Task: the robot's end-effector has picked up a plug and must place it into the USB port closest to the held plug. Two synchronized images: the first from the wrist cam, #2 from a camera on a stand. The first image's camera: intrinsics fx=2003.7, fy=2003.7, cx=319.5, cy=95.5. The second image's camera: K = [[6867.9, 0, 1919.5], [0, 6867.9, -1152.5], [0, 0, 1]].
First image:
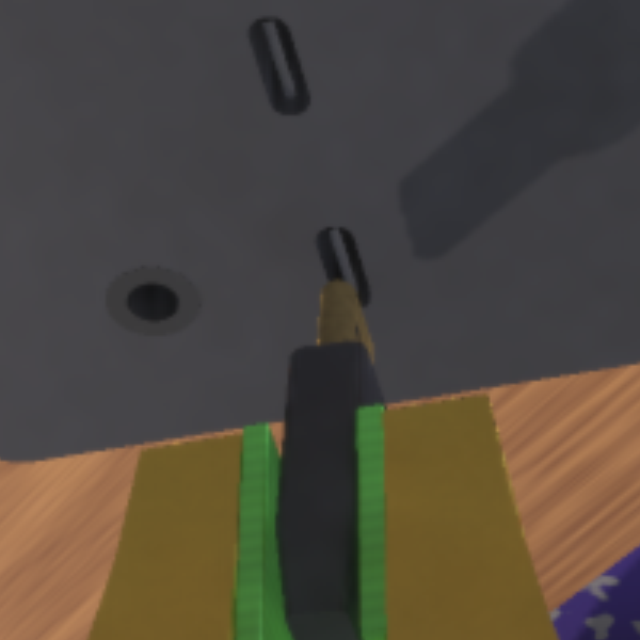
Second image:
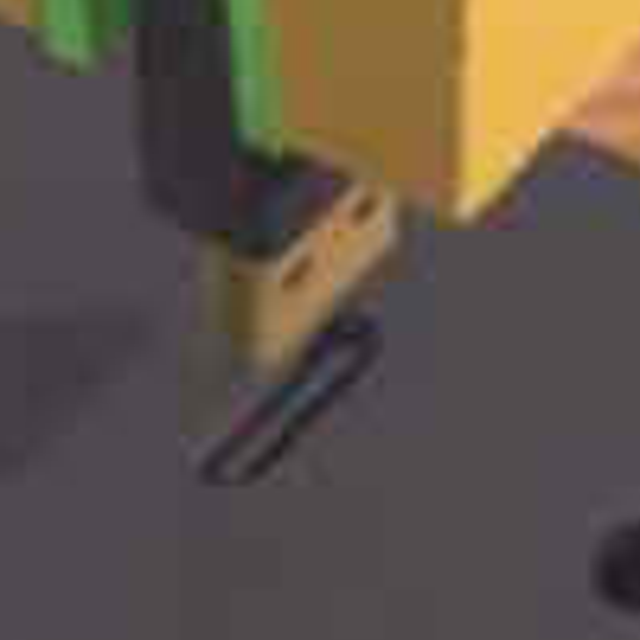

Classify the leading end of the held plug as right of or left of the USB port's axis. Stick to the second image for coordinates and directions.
Right

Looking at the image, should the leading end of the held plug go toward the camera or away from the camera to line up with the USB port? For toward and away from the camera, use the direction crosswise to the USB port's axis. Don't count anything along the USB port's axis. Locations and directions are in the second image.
Toward

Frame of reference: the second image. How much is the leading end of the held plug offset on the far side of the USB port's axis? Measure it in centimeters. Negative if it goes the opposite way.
0.09
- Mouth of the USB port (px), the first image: (343, 269)
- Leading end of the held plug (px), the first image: (347, 318)
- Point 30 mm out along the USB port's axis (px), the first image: (347, 604)
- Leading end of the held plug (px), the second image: (302, 293)
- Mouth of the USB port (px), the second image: (287, 397)
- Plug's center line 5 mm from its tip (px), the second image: (300, 189)
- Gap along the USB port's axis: 0.39 cm
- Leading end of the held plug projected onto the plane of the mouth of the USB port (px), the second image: (310, 374)
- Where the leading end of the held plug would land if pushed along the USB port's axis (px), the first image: (347, 280)

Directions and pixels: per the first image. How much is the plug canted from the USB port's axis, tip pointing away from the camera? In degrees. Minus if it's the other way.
-1
